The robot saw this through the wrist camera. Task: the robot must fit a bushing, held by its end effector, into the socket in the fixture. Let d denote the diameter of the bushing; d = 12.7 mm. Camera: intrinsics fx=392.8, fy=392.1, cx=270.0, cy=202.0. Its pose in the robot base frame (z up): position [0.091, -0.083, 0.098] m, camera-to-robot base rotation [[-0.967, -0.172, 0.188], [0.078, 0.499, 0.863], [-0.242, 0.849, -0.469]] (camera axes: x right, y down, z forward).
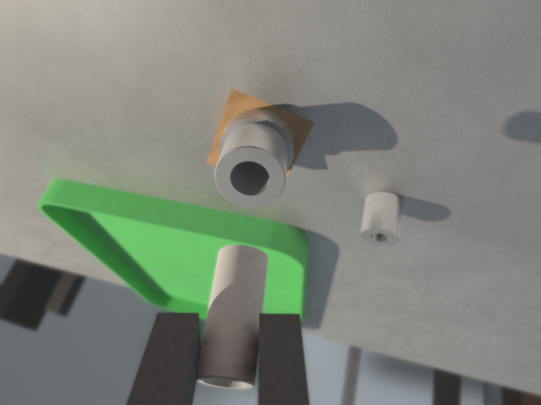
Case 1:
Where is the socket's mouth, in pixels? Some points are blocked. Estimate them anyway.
[249, 178]

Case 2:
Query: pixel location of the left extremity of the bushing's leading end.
[218, 252]

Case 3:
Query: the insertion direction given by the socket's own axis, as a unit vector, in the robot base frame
[0.18, 0.45, -0.87]

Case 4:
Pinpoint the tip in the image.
[243, 256]

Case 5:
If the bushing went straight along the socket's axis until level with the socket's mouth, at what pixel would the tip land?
[257, 185]

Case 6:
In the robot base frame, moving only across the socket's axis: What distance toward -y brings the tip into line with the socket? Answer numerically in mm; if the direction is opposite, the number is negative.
2.4

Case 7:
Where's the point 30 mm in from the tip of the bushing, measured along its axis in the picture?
[225, 383]

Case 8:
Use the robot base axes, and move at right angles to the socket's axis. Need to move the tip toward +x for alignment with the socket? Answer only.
yes

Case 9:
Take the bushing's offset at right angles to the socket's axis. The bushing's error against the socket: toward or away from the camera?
Away

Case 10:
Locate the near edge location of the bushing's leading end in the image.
[246, 245]

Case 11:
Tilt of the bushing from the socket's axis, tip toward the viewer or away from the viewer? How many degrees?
toward, 22 degrees

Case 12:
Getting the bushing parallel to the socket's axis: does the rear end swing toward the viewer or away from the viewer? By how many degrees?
toward, 22 degrees

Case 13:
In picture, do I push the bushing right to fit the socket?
No

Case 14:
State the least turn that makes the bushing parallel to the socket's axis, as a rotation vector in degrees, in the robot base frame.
[22, -2, 3]

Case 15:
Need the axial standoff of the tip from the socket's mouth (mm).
35.4 mm

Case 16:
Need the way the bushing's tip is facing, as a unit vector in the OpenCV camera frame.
[0.09, -0.82, 0.56]

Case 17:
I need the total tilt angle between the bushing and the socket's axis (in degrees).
23 degrees
